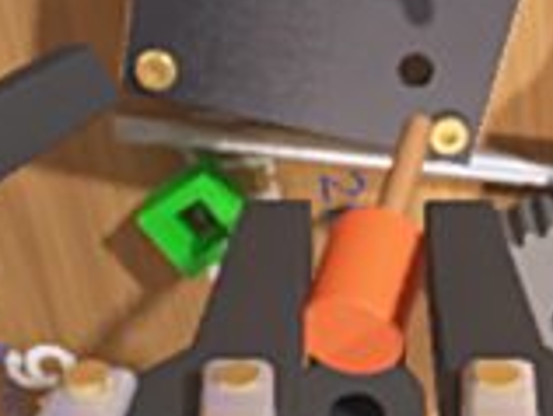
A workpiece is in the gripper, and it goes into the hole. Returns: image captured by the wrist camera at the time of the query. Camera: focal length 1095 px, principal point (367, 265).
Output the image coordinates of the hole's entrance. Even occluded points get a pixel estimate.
(415, 70)

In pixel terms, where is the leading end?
(419, 128)

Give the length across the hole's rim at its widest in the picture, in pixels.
37

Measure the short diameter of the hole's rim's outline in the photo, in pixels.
35

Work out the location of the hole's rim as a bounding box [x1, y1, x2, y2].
[397, 53, 433, 88]

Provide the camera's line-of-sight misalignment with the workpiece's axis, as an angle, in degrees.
38

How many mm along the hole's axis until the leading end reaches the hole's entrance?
18 mm

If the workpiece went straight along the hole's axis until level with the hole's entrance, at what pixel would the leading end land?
(414, 88)

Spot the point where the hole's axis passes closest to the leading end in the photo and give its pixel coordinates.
(420, 109)

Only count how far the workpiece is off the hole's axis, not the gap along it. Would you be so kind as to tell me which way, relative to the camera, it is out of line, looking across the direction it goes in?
Away from the camera

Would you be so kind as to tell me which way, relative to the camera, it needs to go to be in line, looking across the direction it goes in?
Toward the camera

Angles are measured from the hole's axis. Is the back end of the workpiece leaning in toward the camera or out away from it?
away

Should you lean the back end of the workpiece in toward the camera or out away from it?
toward

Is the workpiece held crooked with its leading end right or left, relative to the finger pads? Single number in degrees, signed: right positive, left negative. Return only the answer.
14
